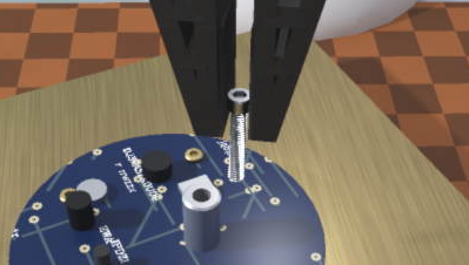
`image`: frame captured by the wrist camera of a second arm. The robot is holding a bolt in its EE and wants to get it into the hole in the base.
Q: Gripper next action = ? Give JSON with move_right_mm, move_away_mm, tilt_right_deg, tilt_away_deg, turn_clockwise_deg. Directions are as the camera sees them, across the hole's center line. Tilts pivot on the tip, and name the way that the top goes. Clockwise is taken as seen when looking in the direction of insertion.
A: {"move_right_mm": -6.5, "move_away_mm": -3.7, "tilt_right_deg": 0, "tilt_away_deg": -3, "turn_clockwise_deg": 0}
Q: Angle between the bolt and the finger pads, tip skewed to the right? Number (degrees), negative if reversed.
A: -2
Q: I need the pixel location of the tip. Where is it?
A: (236, 177)
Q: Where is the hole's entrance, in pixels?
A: (201, 195)
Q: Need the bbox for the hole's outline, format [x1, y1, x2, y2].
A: [192, 188, 211, 202]
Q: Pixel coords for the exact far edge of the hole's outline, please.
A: (201, 188)
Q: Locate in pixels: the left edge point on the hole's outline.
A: (192, 195)
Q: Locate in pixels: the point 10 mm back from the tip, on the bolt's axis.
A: (237, 136)
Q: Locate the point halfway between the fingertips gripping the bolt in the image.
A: (241, 114)
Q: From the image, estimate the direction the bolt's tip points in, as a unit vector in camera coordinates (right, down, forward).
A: [-0.04, 0.69, 0.72]
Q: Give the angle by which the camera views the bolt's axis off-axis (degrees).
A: 48°
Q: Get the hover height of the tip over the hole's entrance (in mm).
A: 1.1 mm
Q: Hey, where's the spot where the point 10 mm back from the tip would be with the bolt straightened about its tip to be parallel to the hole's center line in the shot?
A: (237, 138)
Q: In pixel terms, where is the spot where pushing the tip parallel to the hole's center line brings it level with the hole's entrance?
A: (235, 181)
